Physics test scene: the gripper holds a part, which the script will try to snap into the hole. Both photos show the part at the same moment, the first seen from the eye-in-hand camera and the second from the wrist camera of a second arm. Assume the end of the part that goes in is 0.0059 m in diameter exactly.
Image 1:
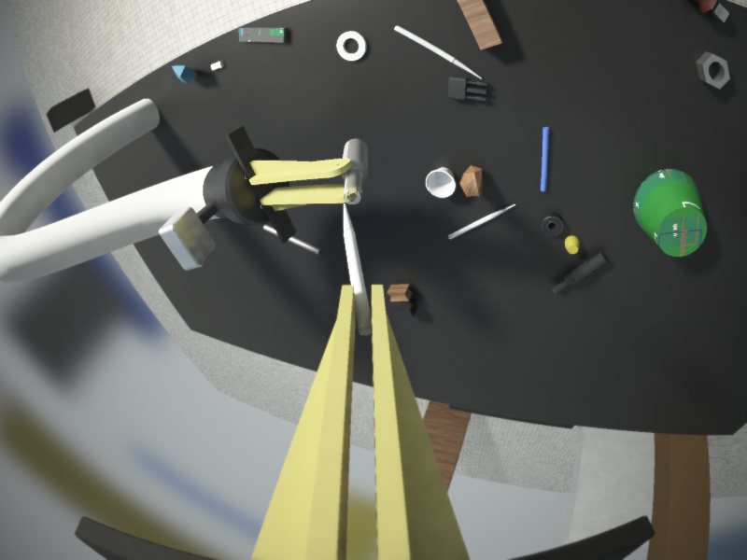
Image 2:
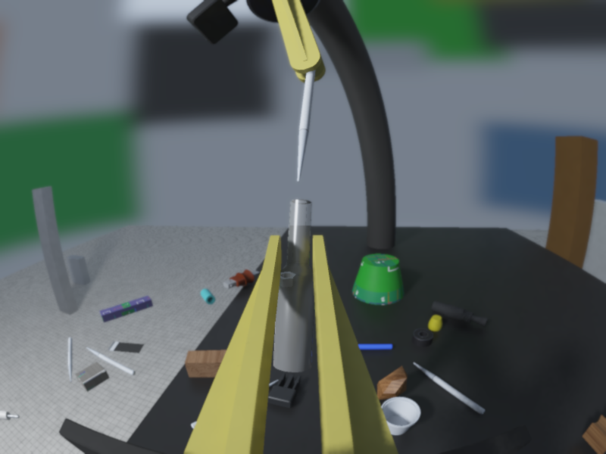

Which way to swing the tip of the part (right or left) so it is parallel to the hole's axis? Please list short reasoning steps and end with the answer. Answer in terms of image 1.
Tip at (344, 204)
50 mm back along its center line: (352, 249)
If it were straight, that would be at (339, 250)
The difference has a component of 12.3 px right
At about 1.9 px/mm, that's 12.3 / 1.9 = 6.5 mm
Its tail end leans asin(6.5 / 50) = 7° that way, so its tip points left
So: right
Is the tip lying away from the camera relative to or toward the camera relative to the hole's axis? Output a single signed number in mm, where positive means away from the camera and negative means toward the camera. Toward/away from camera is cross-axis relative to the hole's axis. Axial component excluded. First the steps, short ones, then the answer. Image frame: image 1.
Image 1: tip at (344, 204), hole at (352, 197)
Image 2: tip at (298, 181), hole at (301, 201)
Let g be the gap along the axis, d the offset away from image 1's camera, and s the offset to the right in image 1
s ≈ -4.8 mm
In image 1 it looks 4.8 mm out along the axis: 0.47 g + 0.88 d + 0.02 s = 4.8
In image 2 it looks 11.3 mm out along the axis: 0.97 g + 0.11 d - 0.22 s = 11.3
Solving: g = 10.6 mm, d = -0.1 mm
So: -0.1
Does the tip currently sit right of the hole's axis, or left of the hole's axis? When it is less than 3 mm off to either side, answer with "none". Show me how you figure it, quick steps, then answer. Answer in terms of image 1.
Tip at (344, 204), hole at (352, 197)
Gap along the axis ≈ 10.5 mm
Pushed straight in, it lands at (345, 196)
Its miss has a component of 7.2 px left
Scale that way ≈ 1.5 px/mm
Offset = 7.2 / 1.5 = 4.8 mm
So: left
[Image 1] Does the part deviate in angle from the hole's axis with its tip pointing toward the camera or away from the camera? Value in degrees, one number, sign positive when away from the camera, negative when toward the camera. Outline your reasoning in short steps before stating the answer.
If it were straight, the part would be seen about 29° from end-on
It's seen about 29° from end-on
Its tail end leans 29 - 29 = 0°
So: 0
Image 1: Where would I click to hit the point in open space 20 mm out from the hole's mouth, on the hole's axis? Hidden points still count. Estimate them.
(351, 212)
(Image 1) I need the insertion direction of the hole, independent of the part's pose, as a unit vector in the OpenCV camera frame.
[-0.02, -0.66, 0.75]
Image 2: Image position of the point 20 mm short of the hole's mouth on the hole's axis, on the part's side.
(303, 168)
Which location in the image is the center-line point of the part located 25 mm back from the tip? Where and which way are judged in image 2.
(302, 144)
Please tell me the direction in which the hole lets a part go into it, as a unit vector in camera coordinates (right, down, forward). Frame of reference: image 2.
[-0.05, 0.99, -0.16]
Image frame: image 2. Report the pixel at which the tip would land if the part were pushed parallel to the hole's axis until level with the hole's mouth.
(297, 199)
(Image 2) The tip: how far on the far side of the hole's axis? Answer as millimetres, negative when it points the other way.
-4.3
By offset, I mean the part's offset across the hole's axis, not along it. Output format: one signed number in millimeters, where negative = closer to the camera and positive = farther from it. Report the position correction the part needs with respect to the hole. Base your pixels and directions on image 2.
4.3
